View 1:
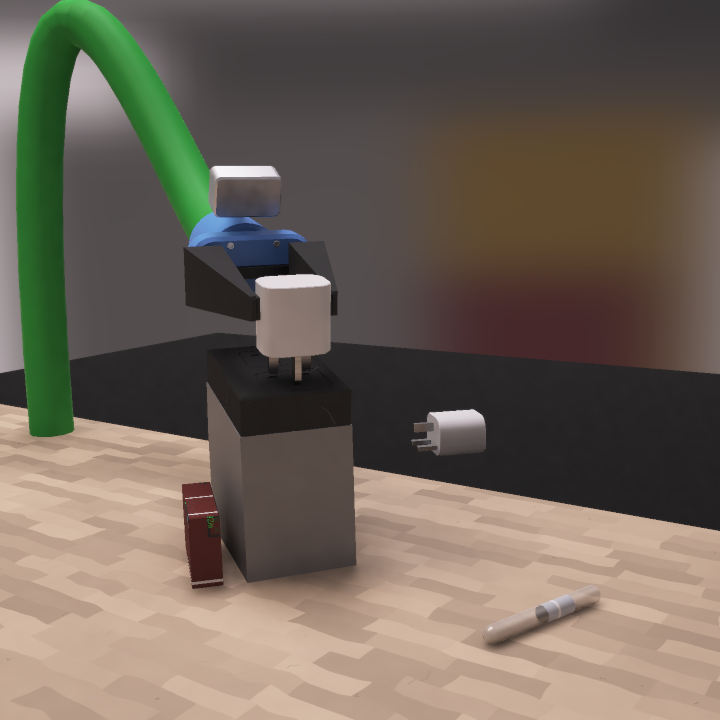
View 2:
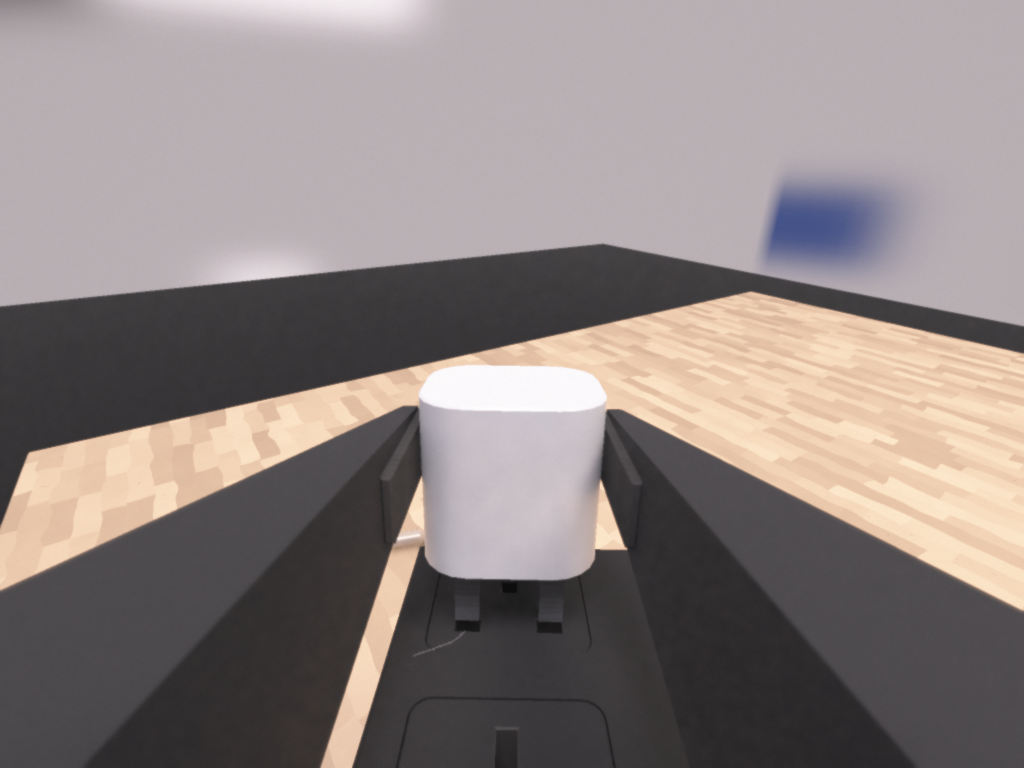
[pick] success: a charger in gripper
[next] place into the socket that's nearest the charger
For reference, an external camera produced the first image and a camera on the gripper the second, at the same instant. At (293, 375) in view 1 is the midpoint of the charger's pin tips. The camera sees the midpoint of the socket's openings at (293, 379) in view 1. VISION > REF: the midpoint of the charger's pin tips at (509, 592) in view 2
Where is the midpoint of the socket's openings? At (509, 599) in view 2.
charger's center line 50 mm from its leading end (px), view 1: (293, 300)
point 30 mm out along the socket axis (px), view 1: (293, 334)
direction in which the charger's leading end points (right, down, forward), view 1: [-0.02, 0.95, 0.30]
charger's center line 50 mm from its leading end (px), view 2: (512, 430)
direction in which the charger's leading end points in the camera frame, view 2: [-0.02, 0.96, 0.29]
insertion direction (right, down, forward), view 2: [-0.02, 0.96, 0.29]
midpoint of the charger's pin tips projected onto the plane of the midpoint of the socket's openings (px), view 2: (509, 599)
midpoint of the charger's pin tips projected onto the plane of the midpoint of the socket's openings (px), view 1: (293, 379)
